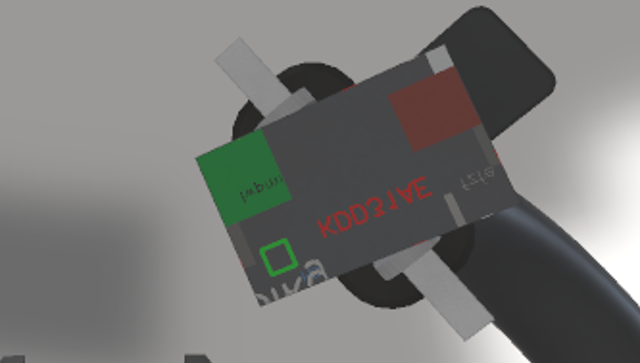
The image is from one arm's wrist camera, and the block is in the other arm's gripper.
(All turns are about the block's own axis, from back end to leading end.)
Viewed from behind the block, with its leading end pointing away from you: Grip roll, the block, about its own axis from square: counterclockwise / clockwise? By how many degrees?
counterclockwise, 17°
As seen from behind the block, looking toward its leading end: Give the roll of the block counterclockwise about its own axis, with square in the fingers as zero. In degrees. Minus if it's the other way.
17
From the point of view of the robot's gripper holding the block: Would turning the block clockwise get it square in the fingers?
yes
